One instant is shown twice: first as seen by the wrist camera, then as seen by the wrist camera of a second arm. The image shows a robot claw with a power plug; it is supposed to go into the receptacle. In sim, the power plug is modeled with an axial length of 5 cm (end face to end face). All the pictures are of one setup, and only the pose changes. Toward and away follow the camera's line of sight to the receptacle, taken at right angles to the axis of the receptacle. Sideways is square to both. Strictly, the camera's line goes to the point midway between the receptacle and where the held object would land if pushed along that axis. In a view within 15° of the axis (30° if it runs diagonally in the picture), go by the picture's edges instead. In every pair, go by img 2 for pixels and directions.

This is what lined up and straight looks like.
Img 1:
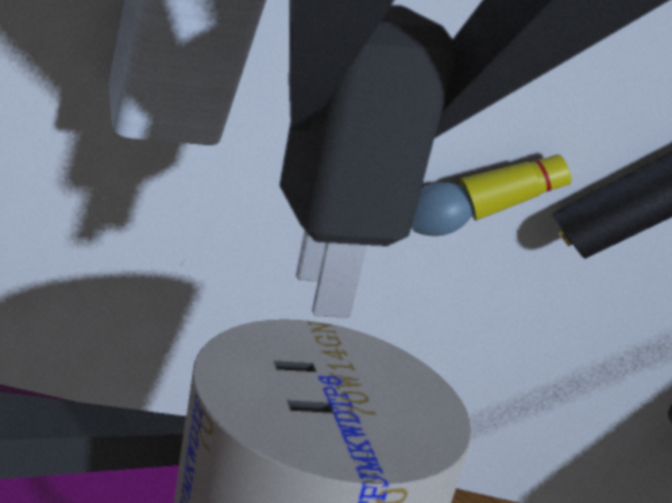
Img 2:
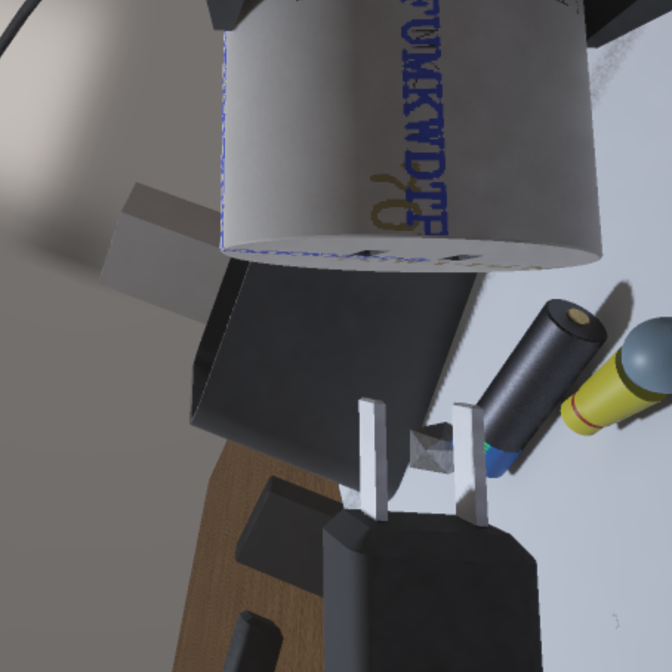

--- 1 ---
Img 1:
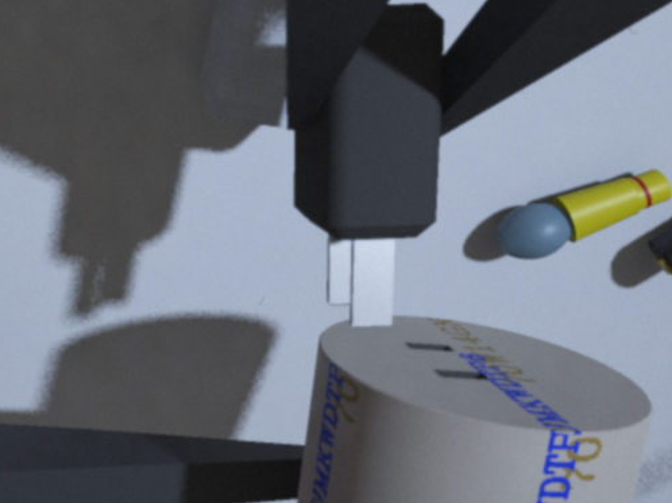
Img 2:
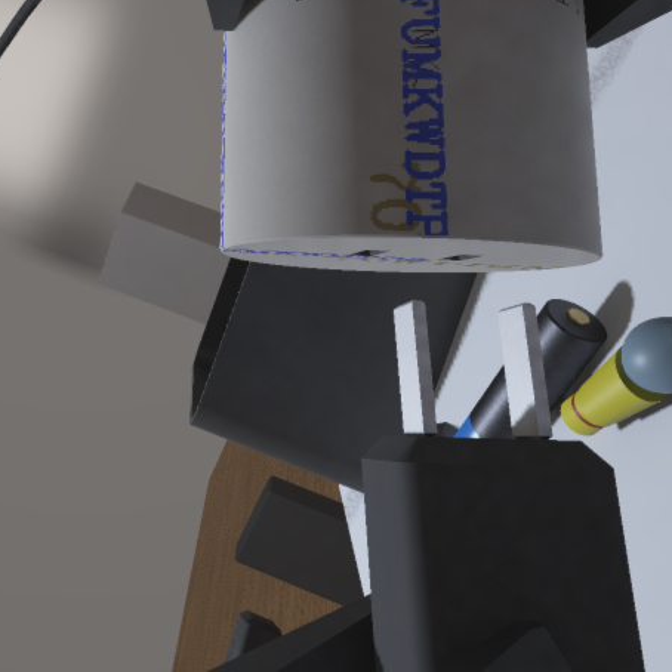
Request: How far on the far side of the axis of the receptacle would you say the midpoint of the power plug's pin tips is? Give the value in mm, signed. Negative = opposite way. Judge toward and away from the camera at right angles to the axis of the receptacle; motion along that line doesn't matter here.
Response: -15.2
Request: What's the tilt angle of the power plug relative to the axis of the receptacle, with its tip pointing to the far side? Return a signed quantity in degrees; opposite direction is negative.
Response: +5.0
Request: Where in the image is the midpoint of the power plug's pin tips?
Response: (462, 304)
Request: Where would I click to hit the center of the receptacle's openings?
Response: (414, 255)
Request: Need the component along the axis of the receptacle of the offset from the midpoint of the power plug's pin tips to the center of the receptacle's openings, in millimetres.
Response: 7.3 mm
